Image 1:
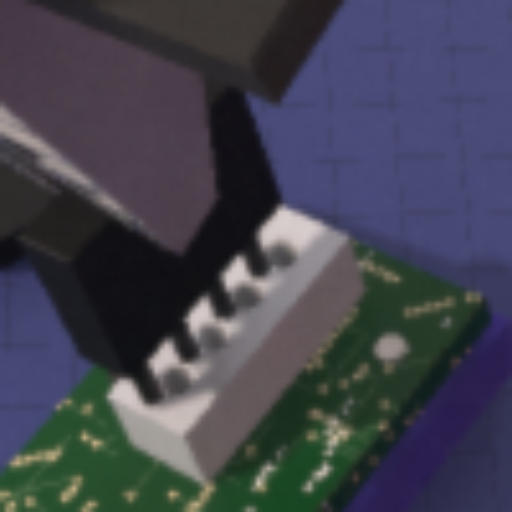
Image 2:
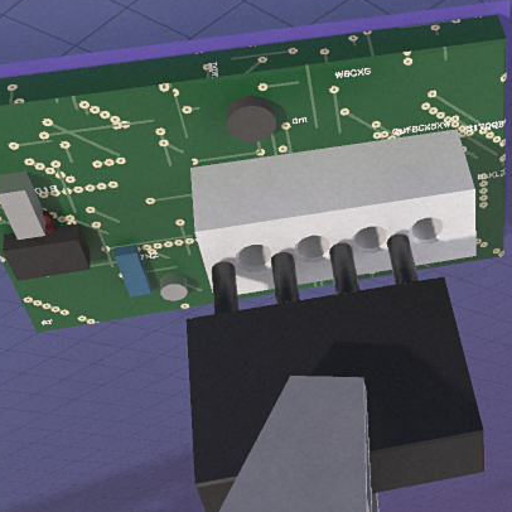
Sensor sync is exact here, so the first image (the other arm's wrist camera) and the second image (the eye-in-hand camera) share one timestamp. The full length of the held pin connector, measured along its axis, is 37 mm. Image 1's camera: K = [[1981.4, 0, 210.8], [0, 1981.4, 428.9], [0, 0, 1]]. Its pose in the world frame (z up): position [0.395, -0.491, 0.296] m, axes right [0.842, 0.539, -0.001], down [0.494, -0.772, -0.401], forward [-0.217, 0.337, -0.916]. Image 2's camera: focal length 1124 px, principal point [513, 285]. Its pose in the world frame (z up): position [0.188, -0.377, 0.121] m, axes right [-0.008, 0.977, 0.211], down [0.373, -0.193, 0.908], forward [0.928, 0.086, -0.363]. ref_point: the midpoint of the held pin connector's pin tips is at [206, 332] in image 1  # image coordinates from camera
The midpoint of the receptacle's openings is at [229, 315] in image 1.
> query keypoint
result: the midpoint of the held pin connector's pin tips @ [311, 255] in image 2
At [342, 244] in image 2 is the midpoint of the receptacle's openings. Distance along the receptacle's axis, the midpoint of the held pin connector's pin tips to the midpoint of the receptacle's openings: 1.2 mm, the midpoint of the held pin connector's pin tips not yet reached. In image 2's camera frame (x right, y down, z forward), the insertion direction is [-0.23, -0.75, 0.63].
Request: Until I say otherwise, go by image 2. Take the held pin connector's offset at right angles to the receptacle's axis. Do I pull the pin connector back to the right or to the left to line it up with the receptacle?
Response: right
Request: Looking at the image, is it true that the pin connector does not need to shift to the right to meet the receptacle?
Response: No
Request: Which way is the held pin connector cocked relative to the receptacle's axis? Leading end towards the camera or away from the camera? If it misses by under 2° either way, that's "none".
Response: none
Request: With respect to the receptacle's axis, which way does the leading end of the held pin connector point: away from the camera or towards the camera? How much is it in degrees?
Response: 1° away
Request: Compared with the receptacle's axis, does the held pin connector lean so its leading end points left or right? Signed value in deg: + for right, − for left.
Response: 0
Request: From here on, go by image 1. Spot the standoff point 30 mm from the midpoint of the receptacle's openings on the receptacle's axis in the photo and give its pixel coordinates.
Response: [172, 171]
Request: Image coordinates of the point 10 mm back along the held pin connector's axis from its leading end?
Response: [186, 287]
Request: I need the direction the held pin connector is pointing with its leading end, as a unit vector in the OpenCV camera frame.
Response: [0.26, 0.56, 0.79]
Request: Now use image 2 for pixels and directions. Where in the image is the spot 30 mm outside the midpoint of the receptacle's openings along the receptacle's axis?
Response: [375, 421]
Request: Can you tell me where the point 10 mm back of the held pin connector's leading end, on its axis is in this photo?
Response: [320, 309]
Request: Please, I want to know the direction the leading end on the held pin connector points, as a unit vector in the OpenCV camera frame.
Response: [-0.23, -0.74, 0.64]
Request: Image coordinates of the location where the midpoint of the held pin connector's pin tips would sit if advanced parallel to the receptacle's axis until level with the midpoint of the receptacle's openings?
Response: [310, 248]
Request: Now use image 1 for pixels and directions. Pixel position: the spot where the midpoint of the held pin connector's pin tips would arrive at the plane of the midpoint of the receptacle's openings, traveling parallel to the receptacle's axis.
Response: [208, 337]
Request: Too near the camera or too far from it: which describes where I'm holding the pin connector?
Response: Too near the camera.
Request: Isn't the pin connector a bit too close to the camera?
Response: Yes
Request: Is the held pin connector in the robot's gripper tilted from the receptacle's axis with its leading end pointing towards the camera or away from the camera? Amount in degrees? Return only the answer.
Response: 1° towards
